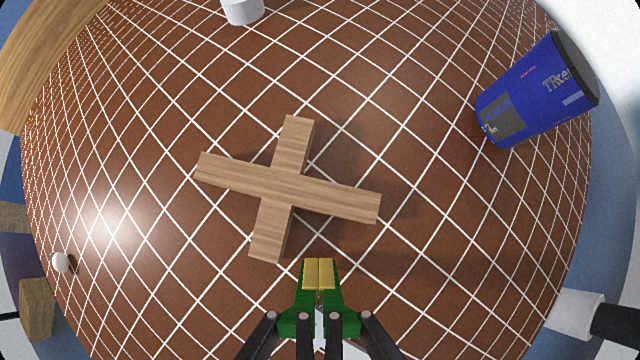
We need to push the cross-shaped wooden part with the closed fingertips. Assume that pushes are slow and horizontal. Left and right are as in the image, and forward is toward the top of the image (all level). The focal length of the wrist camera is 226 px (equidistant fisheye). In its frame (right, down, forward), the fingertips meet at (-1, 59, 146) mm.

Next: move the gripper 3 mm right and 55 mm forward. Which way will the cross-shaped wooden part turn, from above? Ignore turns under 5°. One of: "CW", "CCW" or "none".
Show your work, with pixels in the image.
The push goes from (318, 266) to (323, 187).
In the image, it goes mostly up.
The center of mass is at (283, 188).
The push's line passes right of the center of mass.
Pushing up, right of the center of mass, turns it counterclockwise.
Answer: CCW
